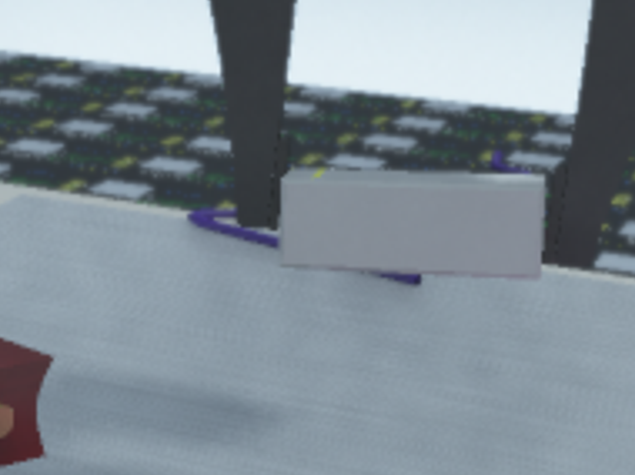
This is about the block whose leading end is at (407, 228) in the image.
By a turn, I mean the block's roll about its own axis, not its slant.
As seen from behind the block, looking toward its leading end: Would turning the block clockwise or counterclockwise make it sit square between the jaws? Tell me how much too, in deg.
counterclockwise, 5 deg
